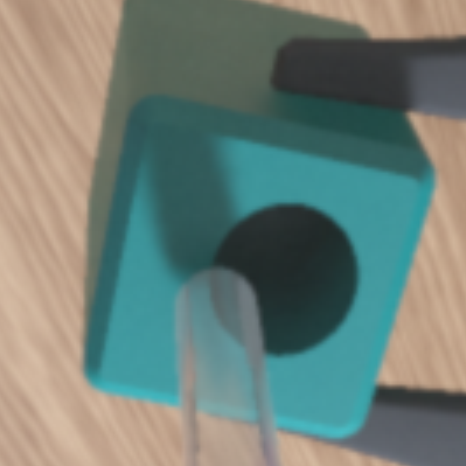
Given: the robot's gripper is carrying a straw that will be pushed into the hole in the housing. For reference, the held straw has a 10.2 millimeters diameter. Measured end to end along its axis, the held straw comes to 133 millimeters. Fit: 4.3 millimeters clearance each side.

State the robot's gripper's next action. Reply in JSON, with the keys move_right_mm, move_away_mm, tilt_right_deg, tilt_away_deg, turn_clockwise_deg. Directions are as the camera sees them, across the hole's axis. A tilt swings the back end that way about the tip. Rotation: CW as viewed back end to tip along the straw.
{"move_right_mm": 8.9, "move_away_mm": -0.1, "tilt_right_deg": 0, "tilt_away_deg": 0, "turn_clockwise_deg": 0}
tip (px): (215, 310)
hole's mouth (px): (283, 281)
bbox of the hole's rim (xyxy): [209, 202, 358, 356]
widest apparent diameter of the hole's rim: 157 px
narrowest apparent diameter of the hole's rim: 146 px
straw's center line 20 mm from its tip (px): (222, 373)
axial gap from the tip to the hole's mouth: 0.43 cm
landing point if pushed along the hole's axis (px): (213, 298)
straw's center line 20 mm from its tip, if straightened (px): (223, 373)
